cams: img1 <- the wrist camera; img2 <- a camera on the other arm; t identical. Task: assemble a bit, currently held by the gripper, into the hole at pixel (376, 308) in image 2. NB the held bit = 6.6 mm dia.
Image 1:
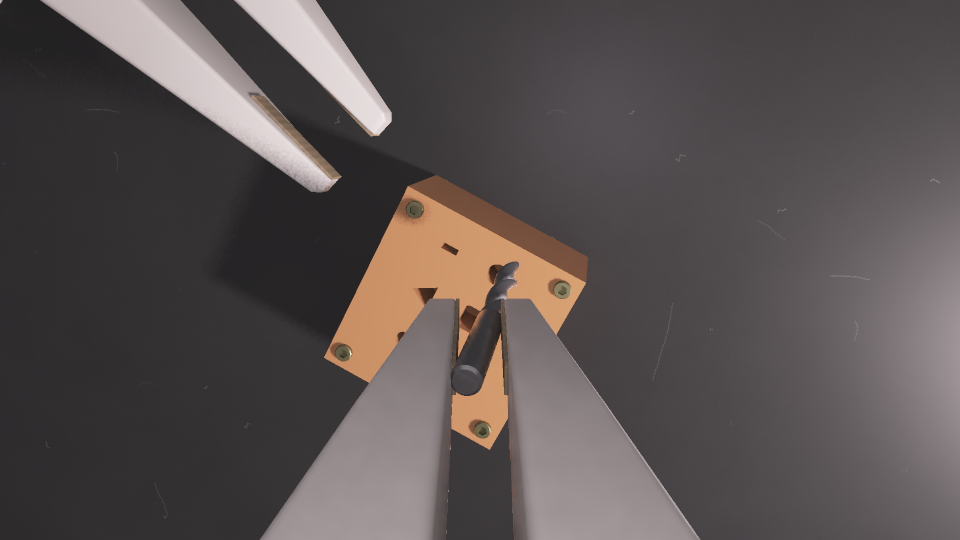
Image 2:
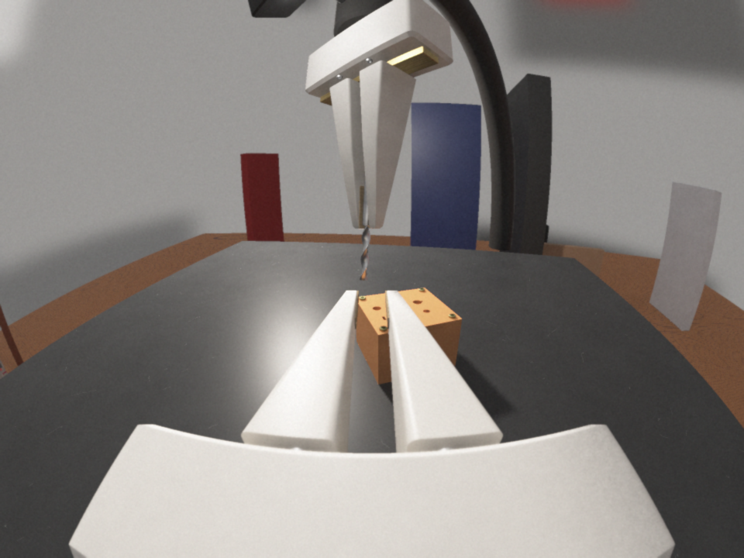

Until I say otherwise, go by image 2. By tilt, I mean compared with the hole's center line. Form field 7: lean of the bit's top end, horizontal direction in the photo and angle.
Right, 4°
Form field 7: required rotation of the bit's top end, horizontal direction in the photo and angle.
Left, 4°
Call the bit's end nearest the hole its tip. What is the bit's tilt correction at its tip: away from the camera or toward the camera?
The tip needs 3° away from the camera.
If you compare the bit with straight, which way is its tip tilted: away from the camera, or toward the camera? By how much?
Toward the camera, 3 degrees
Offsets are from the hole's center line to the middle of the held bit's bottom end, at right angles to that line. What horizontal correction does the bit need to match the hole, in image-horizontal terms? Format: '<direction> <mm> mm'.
right 9.8 mm
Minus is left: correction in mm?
9.8 mm
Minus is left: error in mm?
-9.8 mm
